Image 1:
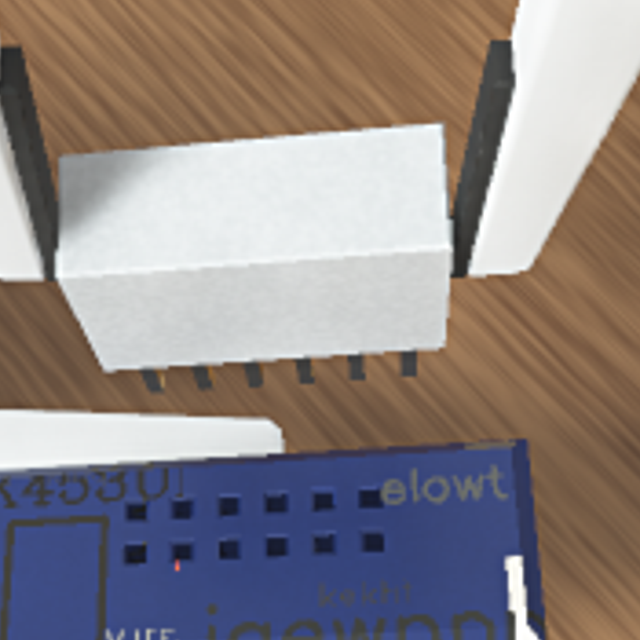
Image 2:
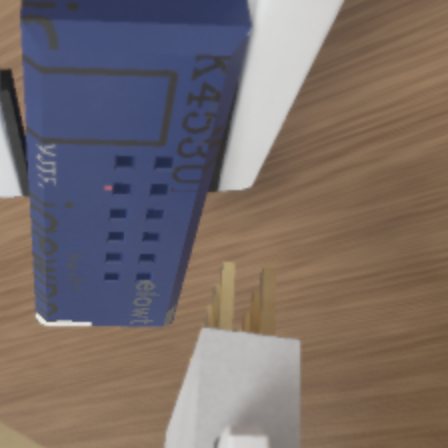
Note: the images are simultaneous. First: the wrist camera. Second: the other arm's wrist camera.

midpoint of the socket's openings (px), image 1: (253, 524)
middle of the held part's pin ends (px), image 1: (280, 355)
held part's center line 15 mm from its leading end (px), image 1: (266, 286)
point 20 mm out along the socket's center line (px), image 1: (230, 433)
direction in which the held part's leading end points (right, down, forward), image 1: [0.12, 0.25, 0.96]
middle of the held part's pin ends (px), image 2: (227, 320)
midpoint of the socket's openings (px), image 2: (135, 227)
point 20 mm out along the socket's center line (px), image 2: (141, 350)
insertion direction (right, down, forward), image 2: [-0.02, -0.89, 0.46]
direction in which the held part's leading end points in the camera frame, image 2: [0.12, -0.88, 0.46]
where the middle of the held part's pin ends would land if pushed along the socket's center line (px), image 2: (218, 247)
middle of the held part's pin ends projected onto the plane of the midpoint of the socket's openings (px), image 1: (291, 417)
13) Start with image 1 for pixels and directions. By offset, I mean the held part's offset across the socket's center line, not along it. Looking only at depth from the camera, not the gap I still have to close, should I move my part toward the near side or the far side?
Toward the near side.
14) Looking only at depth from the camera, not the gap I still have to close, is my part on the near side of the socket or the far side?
It's on the far side.
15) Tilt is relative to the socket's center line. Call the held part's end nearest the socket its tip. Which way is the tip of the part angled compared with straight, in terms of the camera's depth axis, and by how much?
Away from the camera, 8.0°
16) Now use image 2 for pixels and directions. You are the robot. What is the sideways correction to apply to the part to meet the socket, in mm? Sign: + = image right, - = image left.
-12 mm
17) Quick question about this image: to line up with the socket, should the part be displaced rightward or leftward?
It should be displaced leftward.
